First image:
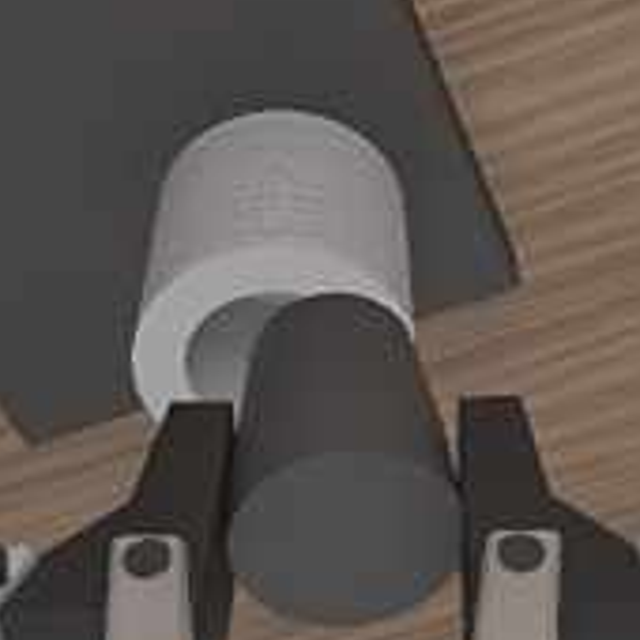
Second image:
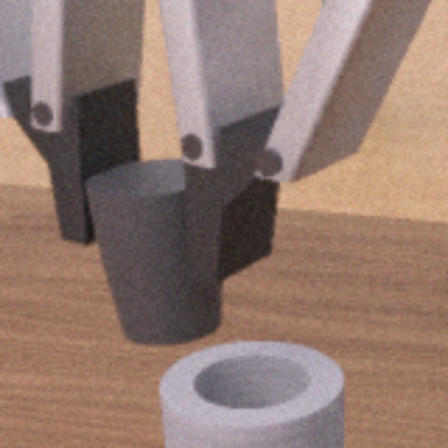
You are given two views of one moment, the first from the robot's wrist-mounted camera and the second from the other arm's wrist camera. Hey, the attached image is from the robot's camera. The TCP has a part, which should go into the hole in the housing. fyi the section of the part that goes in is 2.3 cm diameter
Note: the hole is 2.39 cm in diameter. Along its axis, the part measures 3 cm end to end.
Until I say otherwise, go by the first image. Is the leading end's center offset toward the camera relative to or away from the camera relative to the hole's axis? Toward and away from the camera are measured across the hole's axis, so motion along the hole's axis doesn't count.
Toward
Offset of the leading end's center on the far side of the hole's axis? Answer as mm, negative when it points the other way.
-14
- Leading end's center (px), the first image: (332, 359)
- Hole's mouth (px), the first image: (275, 364)
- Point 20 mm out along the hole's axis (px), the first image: (270, 470)
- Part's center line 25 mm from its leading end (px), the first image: (346, 509)
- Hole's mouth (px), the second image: (251, 380)
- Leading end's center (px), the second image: (172, 325)
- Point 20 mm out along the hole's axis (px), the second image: (246, 290)
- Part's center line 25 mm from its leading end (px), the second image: (155, 200)
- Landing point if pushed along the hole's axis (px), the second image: (179, 398)
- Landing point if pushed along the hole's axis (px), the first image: (331, 279)
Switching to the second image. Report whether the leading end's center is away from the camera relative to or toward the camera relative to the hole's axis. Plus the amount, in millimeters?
Toward, 5 mm
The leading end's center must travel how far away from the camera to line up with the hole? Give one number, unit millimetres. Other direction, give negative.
5
